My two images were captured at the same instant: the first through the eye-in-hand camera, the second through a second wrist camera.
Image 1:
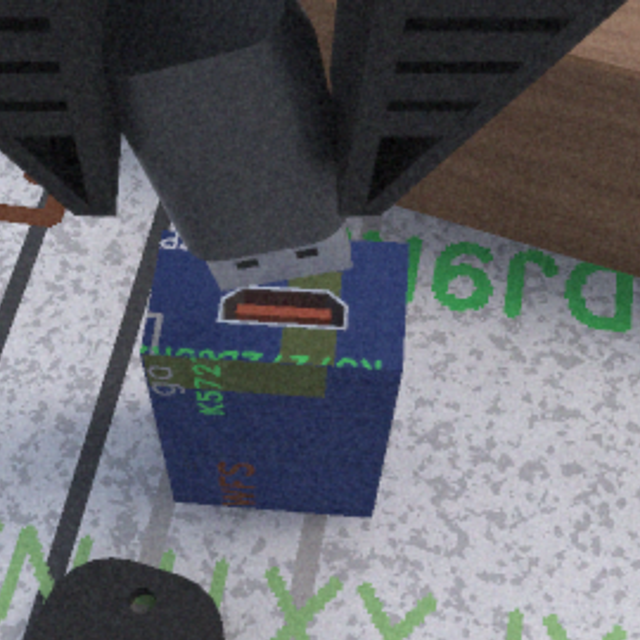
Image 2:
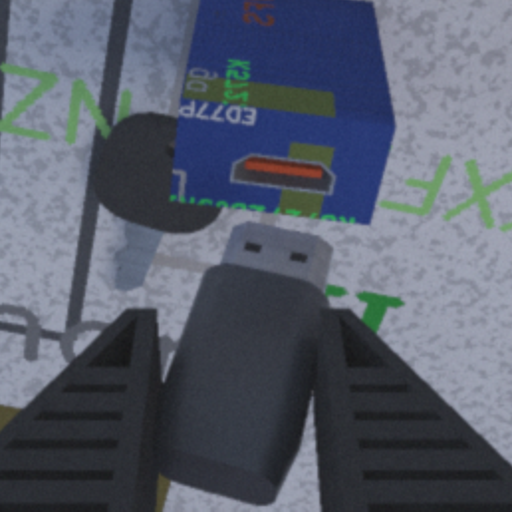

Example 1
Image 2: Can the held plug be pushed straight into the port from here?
Not yet. Tilt the held plug's back end 13 degrees right and 9 degrees closer to the camera, pivoting on its tip. Turn it 7 degrees clockwise, as seen from its back end. Shift the held plug 2.7 mm closer to the camera. Then slide it straight in.
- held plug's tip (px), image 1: x=285, y=262
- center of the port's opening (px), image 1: x=283, y=307
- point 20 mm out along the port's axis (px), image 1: x=284, y=171
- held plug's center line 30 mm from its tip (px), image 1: x=200, y=43
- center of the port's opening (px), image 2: x=283, y=173
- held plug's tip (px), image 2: x=283, y=237
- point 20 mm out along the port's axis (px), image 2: x=282, y=275
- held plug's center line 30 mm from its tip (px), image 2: x=219, y=452
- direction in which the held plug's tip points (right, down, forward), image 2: [0.27, -0.62, 0.74]
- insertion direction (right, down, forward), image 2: [0.05, -0.51, 0.86]
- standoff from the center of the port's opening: 10.4 mm
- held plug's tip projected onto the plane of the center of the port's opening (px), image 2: x=283, y=187
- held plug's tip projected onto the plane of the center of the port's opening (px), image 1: x=284, y=325
